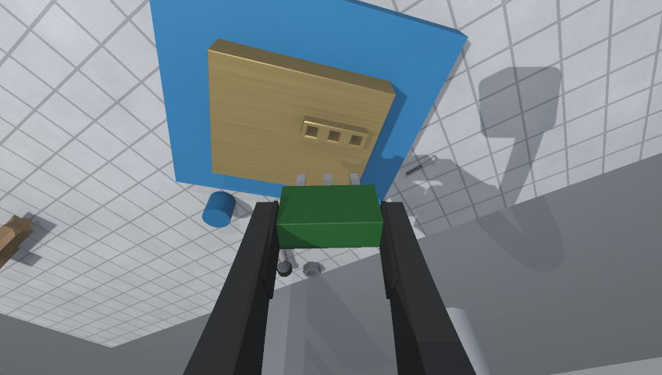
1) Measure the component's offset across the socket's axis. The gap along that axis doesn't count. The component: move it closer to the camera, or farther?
Closer
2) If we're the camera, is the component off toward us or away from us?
away from us
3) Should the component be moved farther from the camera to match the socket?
No
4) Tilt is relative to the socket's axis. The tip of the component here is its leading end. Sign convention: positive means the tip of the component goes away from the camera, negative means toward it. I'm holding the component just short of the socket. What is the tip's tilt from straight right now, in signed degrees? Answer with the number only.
5
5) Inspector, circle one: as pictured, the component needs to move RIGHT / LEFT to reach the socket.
Right
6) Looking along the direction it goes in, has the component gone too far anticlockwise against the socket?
Yes
